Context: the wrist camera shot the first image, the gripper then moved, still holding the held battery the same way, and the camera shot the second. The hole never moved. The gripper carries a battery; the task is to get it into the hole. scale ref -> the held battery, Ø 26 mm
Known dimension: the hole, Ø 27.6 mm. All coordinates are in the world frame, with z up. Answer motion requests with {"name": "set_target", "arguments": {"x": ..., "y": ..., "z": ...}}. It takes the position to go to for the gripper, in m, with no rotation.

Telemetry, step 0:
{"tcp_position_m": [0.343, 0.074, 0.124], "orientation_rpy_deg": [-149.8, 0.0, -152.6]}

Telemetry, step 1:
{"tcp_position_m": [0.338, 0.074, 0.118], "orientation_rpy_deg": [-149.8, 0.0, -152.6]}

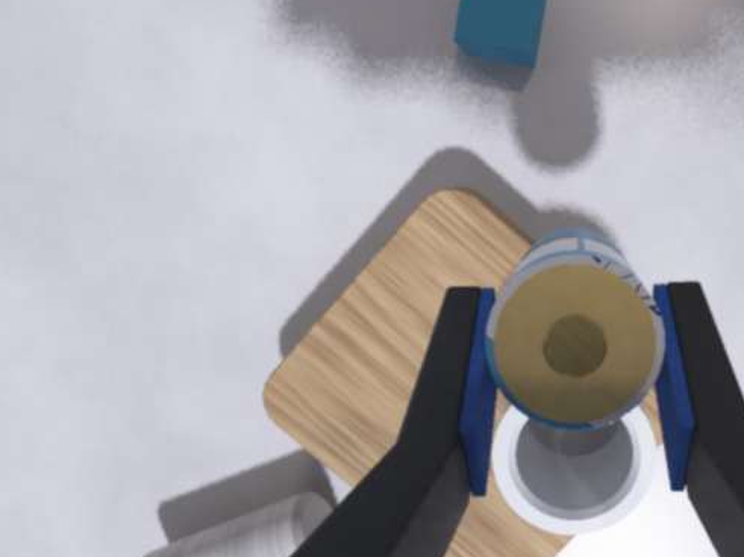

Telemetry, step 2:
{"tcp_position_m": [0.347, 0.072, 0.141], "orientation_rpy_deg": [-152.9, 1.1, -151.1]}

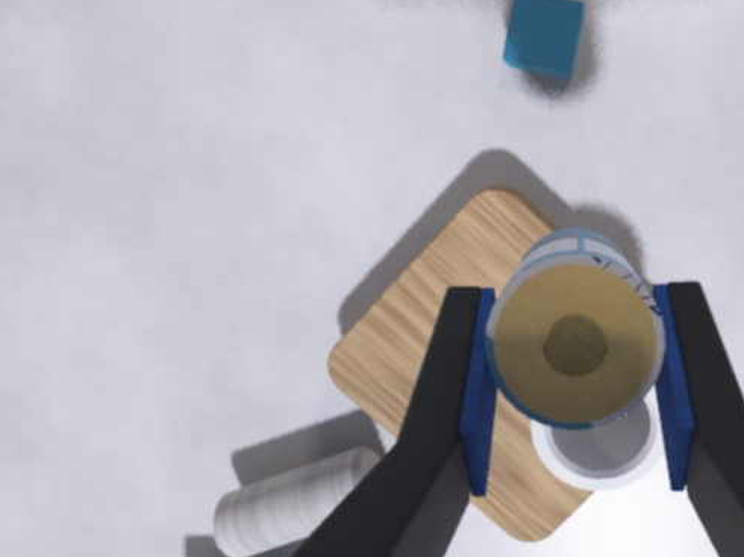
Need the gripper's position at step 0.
[0.343, 0.074, 0.124]
